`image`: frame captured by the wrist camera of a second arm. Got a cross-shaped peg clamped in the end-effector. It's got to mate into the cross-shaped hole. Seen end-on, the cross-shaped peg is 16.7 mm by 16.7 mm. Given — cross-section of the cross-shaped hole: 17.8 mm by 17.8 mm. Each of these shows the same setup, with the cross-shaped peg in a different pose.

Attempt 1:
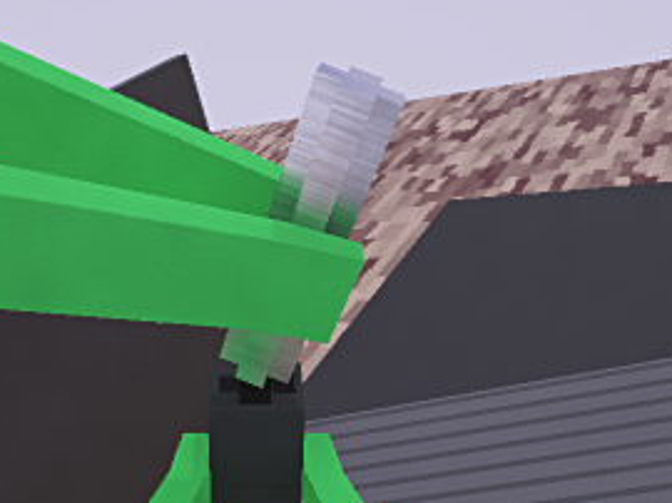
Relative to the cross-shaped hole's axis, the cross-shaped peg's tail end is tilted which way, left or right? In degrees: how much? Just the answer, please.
Right, 16.9 deg
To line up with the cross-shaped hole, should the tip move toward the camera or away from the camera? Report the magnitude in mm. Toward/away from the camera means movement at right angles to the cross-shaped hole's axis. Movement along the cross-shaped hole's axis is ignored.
Away, 0.3 mm
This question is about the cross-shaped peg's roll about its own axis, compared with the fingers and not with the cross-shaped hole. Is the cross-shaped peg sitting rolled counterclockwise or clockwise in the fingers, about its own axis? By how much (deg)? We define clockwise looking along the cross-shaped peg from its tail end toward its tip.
Clockwise, 12.1 deg
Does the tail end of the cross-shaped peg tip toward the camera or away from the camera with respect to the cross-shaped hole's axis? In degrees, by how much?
Toward, 7.7 deg
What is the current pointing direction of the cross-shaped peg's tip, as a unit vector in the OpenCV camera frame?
[-0.29, 0.73, 0.62]
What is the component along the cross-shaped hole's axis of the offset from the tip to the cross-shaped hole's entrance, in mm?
5.6 mm

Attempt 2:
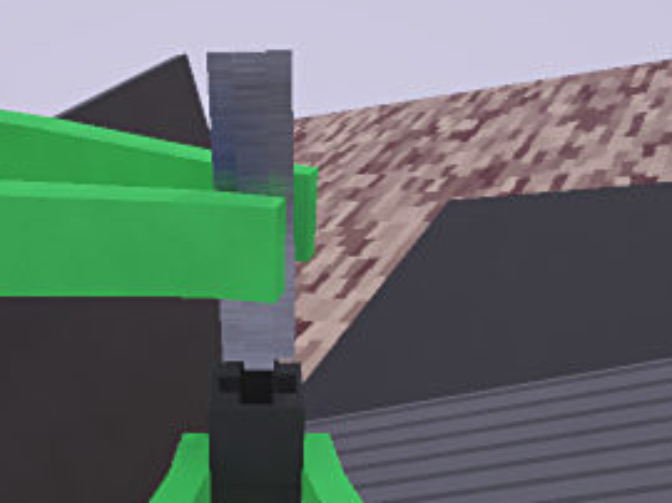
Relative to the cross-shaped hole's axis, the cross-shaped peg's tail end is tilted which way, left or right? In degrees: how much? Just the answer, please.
Left, 1.9 deg
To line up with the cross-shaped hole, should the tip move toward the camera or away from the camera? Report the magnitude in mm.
Toward, 3.3 mm
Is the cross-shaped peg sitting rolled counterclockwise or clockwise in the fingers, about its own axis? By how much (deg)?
Counterclockwise, 18.9 deg
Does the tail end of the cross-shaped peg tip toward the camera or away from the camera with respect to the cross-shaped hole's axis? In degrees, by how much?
Away, 5.1 deg
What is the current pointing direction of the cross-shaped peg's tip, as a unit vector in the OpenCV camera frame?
[0.03, 0.89, 0.46]
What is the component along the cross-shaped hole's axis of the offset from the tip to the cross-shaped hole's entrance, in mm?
5.7 mm

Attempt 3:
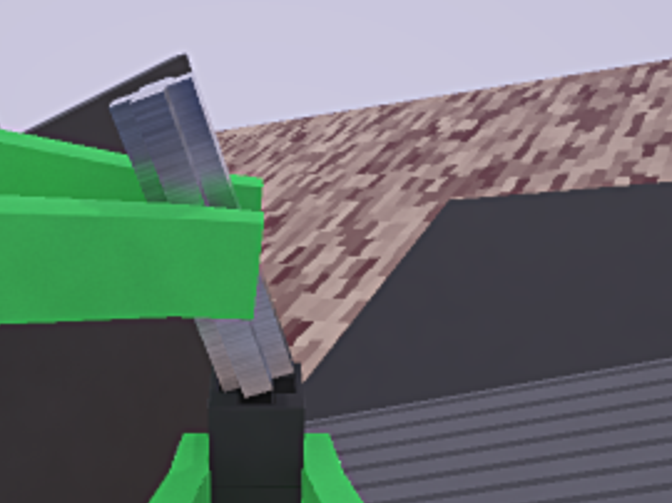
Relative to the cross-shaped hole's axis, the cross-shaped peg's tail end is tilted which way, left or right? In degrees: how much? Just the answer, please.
Left, 18.4 deg
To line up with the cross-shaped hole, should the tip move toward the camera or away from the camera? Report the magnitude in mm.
Away, 2.2 mm
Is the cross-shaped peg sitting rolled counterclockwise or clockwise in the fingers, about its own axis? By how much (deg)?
Counterclockwise, 0.1 deg
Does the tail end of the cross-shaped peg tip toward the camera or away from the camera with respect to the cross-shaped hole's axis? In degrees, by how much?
Away, 0.7 deg
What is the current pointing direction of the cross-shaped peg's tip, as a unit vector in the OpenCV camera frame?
[0.32, 0.81, 0.49]
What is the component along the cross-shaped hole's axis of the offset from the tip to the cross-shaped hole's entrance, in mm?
3.4 mm

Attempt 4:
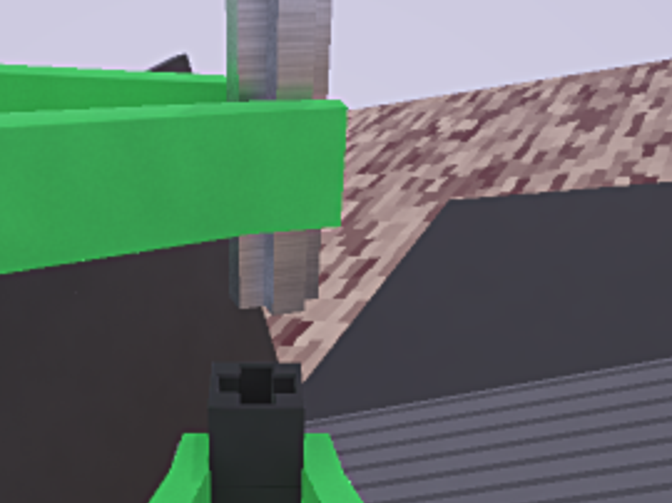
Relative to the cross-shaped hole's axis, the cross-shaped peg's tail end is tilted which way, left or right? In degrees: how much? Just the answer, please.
Right, 0.2 deg
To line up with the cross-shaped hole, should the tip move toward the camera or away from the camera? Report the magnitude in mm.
Away, 12.4 mm
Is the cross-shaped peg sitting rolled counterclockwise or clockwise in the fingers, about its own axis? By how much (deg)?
Counterclockwise, 13.1 deg
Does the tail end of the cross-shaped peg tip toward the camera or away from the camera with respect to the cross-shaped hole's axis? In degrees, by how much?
Away, 1.2 deg
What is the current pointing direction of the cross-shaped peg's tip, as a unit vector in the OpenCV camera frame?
[0.00, 0.86, 0.51]
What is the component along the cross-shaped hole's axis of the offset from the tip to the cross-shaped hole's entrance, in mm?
27.2 mm
